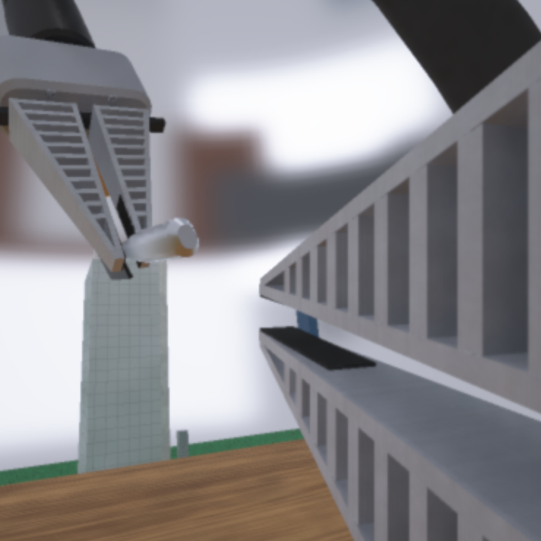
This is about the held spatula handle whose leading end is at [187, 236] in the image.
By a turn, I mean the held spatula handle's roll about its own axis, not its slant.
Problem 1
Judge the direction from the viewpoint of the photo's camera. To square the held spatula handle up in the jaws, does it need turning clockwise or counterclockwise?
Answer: clockwise
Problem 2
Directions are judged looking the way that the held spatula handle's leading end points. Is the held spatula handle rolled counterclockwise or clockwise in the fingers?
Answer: clockwise
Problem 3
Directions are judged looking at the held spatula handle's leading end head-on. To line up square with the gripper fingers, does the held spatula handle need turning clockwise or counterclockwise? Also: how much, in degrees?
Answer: 20 deg clockwise
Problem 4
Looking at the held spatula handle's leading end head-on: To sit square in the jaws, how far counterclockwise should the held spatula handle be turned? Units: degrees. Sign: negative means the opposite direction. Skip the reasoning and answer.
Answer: -20
